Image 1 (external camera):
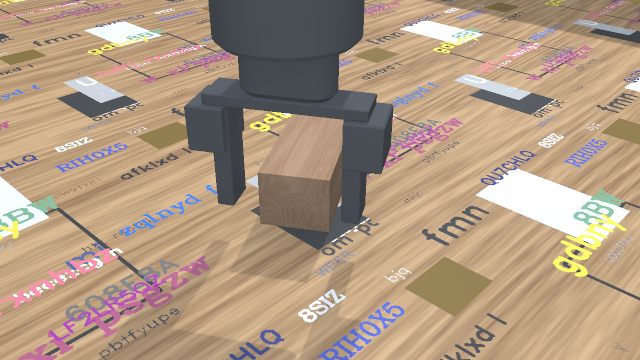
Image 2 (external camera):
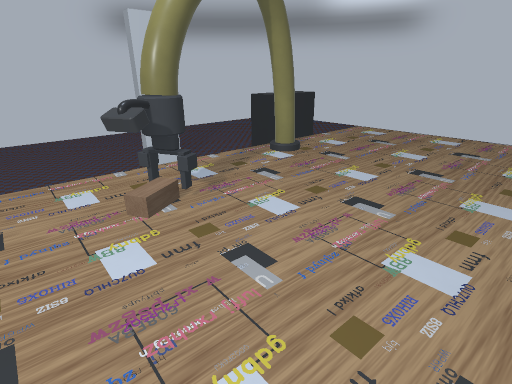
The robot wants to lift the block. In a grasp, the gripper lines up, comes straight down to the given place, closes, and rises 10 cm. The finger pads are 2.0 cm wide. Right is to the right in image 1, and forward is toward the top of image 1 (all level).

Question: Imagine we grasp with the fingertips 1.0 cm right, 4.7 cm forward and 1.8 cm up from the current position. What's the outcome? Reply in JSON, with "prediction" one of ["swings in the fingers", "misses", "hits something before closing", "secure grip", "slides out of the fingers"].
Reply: {"prediction": "misses"}
